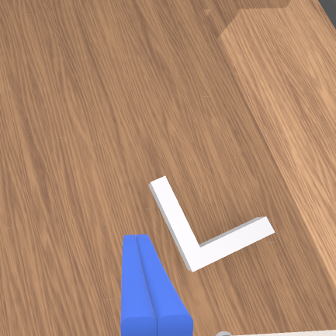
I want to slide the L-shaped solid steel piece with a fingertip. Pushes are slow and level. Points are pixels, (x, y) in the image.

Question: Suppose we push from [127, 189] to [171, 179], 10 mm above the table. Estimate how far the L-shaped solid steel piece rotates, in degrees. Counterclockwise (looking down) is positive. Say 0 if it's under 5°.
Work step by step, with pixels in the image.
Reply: In the image, it goes mostly right.
The center of mass is at [201, 229].
The push's line passes above the center of mass.
Pushing right, above the center of mass, turns it clockwise.
Answer: -20
